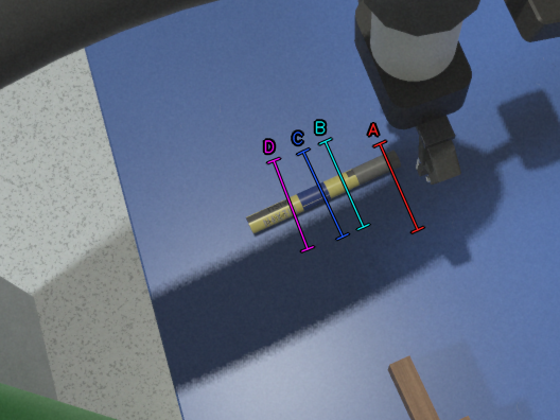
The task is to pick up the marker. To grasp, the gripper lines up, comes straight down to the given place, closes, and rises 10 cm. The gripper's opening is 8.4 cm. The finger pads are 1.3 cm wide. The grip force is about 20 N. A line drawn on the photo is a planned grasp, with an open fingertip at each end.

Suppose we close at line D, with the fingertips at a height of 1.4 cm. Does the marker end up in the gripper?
No.
